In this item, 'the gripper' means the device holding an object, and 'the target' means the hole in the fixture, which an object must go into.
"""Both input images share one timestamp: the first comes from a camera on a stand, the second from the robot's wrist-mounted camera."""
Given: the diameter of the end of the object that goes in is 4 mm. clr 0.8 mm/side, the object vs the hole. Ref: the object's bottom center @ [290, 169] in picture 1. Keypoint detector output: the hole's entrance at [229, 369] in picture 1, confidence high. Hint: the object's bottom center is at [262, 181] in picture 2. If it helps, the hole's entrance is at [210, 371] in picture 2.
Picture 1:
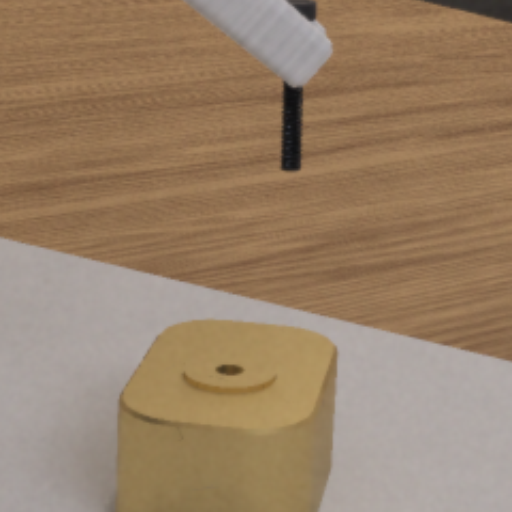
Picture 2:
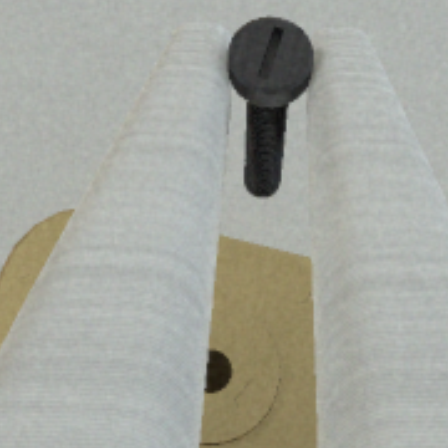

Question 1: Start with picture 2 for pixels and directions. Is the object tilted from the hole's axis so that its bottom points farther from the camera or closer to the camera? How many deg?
1 degree farther

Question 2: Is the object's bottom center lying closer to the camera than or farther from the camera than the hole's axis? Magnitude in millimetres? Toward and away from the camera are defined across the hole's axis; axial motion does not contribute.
8.9 mm farther

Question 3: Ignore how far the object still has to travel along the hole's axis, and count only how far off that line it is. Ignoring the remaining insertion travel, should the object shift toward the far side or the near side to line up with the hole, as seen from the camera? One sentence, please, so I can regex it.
It should shift toward the near side.
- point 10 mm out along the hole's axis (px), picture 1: [231, 320]
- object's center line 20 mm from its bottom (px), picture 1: [293, 62]
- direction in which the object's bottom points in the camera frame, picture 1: [-0.02, 0.96, 0.27]
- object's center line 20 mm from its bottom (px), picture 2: [267, 105]
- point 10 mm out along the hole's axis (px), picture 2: [209, 349]
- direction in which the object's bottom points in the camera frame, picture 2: [-0.01, 0.52, 0.85]
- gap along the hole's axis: 41.8 mm
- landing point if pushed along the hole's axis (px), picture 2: [259, 301]
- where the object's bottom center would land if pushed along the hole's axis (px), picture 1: [280, 382]

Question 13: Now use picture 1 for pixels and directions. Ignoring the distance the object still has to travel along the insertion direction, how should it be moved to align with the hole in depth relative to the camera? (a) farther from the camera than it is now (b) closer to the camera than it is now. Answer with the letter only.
a
